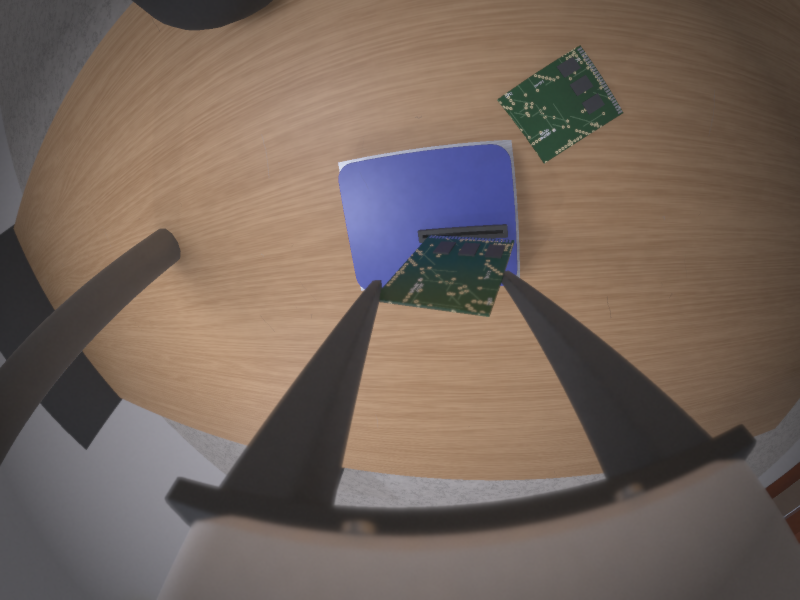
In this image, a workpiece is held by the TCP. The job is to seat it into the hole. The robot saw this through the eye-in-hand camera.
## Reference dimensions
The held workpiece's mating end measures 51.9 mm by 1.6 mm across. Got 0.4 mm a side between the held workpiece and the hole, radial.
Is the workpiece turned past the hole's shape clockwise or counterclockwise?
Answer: clockwise
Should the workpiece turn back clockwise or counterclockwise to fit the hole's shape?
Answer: counterclockwise
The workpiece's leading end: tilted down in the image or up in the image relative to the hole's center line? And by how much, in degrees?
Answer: 12° up
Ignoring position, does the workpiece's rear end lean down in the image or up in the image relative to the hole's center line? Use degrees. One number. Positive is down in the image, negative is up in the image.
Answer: +12
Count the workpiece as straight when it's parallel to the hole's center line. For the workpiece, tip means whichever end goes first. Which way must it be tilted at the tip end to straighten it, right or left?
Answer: left
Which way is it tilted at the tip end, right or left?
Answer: right
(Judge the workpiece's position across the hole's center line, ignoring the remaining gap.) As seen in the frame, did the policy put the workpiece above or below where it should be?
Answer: Above
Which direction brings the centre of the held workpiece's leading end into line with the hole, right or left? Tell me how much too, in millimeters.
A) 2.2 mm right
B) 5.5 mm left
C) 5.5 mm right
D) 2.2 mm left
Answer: B
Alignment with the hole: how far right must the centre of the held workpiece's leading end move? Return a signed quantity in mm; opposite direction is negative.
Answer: -5.5
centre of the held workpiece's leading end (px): (470, 238)
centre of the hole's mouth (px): (462, 233)
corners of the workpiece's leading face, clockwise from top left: (430, 235), (513, 239), (513, 242), (430, 237)
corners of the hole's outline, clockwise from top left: (422, 235), (503, 229), (503, 233), (422, 238)
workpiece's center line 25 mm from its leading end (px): (458, 257)
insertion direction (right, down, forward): [0.24, -0.40, 0.88]
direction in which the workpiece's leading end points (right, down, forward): [0.43, -0.56, 0.71]
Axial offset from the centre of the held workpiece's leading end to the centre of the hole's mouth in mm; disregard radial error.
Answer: Unclear from nearly end-on: about 13 to 34 mm. A side view would settle it.
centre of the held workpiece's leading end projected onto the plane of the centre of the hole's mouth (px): (471, 232)
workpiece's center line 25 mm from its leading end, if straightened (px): (468, 248)
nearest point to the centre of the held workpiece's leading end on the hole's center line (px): (460, 240)
